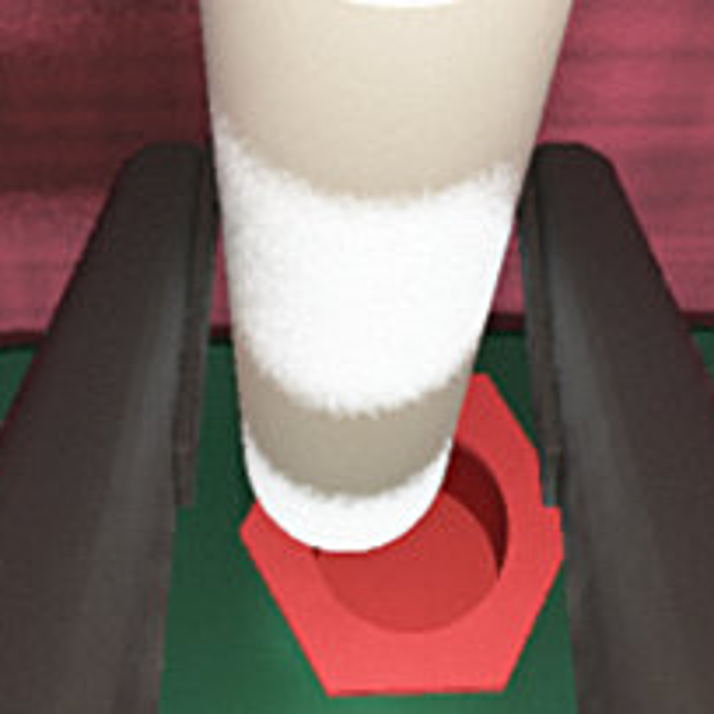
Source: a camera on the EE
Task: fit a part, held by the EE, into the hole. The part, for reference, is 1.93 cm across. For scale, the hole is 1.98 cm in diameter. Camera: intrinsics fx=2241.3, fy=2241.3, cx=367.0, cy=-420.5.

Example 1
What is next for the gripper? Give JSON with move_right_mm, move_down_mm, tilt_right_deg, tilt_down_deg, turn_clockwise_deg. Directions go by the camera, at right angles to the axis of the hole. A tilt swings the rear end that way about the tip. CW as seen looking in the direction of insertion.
{"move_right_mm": 6.3, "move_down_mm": 4.4, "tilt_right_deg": -1, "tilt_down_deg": -3, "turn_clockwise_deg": 0}
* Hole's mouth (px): (409, 526)
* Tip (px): (345, 441)
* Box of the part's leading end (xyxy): [245, 338, 446, 549]
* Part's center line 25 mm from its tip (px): (351, 380)
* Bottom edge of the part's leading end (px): (345, 549)
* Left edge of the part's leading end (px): (244, 440)
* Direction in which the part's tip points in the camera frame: [-0.03, 0.53, 0.85]
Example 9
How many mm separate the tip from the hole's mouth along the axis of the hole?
Unclear from nearly end-on: about 1 to 26 mm. A look from the side would settle it.
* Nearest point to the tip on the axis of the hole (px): (412, 490)
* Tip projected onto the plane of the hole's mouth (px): (346, 479)
